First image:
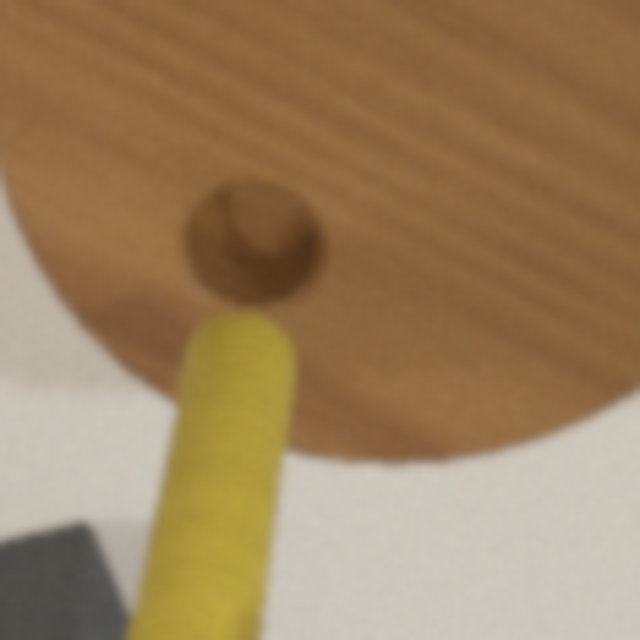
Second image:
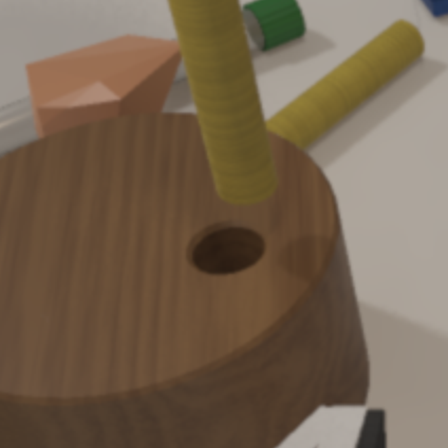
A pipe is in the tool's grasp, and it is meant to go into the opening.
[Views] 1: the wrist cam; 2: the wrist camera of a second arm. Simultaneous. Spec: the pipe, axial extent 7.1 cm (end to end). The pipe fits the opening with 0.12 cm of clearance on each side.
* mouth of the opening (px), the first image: (251, 250)
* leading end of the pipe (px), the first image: (240, 363)
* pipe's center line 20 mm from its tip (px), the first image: (221, 477)
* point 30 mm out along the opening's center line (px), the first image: (244, 411)
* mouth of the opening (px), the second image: (227, 246)
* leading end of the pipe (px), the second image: (247, 184)
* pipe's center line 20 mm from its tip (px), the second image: (224, 86)
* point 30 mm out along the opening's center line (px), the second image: (185, 100)
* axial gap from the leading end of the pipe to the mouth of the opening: 10.9 mm
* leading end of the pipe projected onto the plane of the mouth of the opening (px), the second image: (260, 234)
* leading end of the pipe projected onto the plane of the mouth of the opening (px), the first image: (243, 307)
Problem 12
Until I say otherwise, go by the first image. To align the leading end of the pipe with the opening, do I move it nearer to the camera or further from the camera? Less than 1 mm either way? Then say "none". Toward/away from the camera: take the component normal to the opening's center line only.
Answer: nearer
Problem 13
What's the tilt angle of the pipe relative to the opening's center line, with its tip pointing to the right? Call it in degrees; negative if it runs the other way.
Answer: +3.2
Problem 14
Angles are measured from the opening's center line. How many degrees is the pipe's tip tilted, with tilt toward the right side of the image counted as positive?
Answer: 3.2°
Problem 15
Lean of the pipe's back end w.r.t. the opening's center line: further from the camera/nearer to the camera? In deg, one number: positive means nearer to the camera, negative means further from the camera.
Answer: -0.2
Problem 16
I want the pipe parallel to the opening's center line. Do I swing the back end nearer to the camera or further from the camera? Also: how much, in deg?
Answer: 0.2° nearer
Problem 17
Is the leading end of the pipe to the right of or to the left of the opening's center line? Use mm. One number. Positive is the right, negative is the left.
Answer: -0.5
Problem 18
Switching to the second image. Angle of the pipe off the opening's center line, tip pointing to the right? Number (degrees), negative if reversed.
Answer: -1.1
